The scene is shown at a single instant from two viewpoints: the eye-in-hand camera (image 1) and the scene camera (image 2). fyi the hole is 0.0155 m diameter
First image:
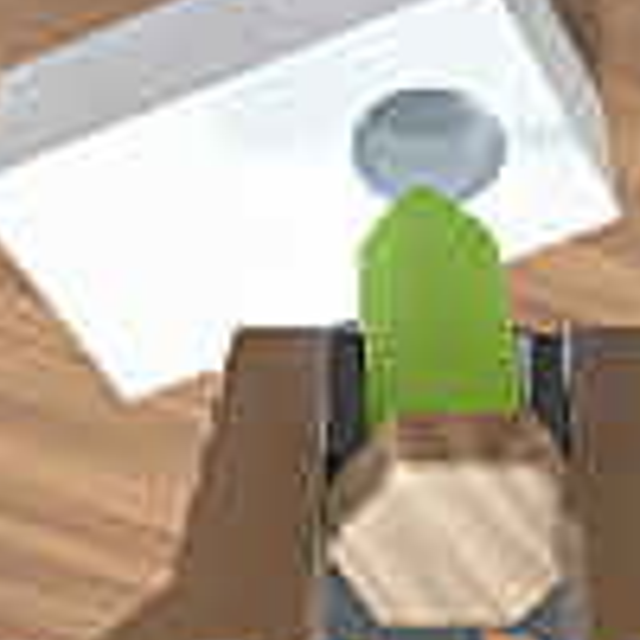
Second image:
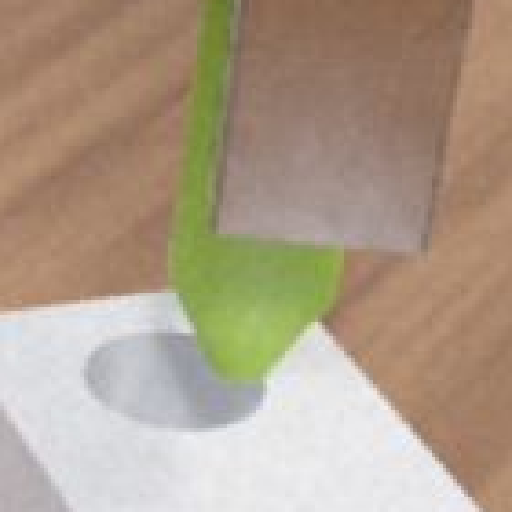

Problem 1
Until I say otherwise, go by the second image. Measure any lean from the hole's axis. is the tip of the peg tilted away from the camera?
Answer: no
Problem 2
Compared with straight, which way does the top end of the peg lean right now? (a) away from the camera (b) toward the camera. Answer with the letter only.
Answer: a
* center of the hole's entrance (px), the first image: (428, 150)
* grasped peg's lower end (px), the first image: (421, 206)
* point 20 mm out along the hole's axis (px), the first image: (430, 286)
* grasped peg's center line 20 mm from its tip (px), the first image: (437, 347)
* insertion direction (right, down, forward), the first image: [-0.02, -0.56, 0.83]
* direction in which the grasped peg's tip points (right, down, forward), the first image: [-0.08, -0.56, 0.82]
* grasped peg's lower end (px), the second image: (238, 368)
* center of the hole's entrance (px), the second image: (174, 379)
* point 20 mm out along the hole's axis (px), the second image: (201, 174)
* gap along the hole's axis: 2.3 mm
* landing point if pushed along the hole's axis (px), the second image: (235, 391)
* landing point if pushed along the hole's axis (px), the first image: (421, 191)
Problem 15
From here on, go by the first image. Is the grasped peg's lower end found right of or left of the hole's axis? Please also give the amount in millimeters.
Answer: 0.8 mm left
